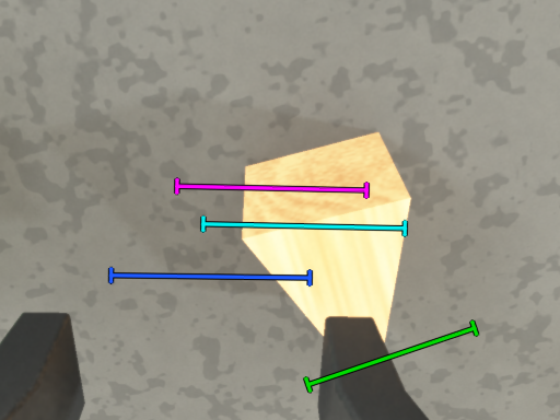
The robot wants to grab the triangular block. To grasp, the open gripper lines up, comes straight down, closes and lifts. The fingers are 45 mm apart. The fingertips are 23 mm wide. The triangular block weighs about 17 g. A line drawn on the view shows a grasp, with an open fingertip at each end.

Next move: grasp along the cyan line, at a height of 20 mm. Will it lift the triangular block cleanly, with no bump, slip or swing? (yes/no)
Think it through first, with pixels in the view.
Open fingertips: (203, 223) and (404, 228)
Way in: clear.
The fingers overlap it by 12 mm from their tips.
Width at the pads: 31 mm
Once gripped, the pads press on it head-on.
Weight: about 17 g
Center of mass: (333, 241), 8 mm horizontally from the middle of where it's gripped
The pads can hold that.
Answer: yes
